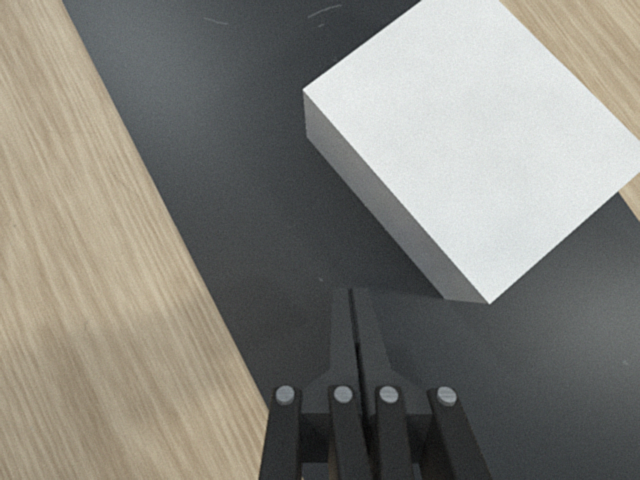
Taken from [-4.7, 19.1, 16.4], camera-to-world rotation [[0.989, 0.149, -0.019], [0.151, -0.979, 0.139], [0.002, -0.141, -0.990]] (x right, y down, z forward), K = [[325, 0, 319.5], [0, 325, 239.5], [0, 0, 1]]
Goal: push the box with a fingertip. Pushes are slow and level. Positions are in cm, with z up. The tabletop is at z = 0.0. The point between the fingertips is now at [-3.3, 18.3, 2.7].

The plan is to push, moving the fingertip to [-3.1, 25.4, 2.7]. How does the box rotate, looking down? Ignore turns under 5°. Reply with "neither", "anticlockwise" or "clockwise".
clockwise

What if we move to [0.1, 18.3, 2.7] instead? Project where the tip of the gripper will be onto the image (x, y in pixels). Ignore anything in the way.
[429, 323]

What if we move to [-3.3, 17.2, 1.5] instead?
[342, 332]
